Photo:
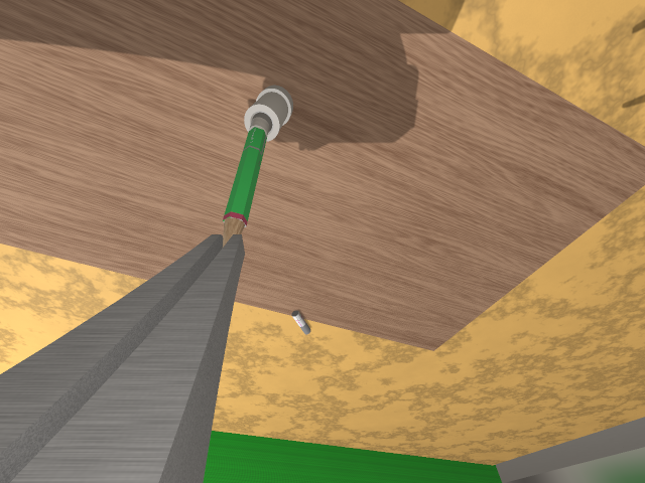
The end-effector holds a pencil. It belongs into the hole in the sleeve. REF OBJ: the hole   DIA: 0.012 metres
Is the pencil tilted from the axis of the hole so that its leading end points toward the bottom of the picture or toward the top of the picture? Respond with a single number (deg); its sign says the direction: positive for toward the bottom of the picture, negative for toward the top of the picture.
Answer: -20
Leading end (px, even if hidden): [260, 124]
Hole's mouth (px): [261, 123]
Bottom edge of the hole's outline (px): [263, 134]
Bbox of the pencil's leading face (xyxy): [253, 117, 267, 130]
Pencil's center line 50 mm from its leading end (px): [243, 188]
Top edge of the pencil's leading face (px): [258, 117]
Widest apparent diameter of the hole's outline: 23 px
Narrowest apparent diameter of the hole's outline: 19 px
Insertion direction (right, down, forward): [0.01, -0.63, 0.77]
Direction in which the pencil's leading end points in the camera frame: [0.03, -0.86, 0.51]
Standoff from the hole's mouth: 3 mm
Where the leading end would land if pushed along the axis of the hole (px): [261, 123]
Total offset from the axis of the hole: 0 mm
